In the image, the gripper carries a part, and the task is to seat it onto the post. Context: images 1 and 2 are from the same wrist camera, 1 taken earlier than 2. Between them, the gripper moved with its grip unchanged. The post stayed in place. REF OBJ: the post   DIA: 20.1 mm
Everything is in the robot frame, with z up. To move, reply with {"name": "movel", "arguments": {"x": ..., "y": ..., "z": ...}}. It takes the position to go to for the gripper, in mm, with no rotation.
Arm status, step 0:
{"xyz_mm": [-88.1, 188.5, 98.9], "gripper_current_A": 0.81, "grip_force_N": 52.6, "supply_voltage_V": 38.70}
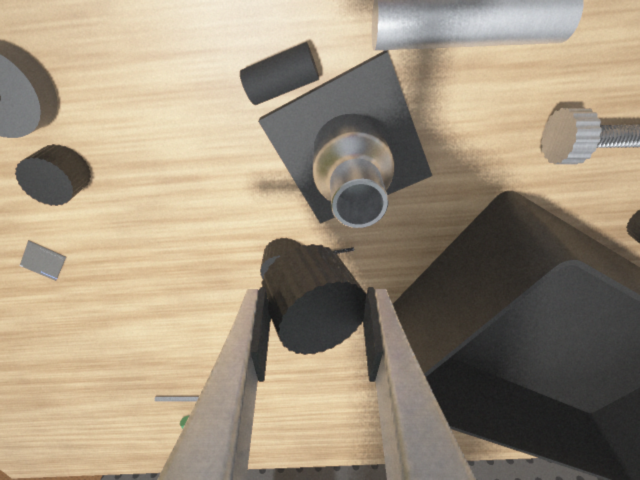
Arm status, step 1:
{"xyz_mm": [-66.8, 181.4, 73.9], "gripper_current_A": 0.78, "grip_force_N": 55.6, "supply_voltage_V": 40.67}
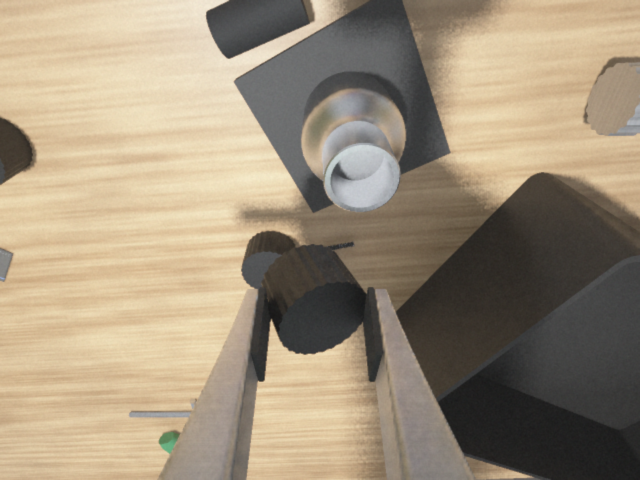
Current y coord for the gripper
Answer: 181.4
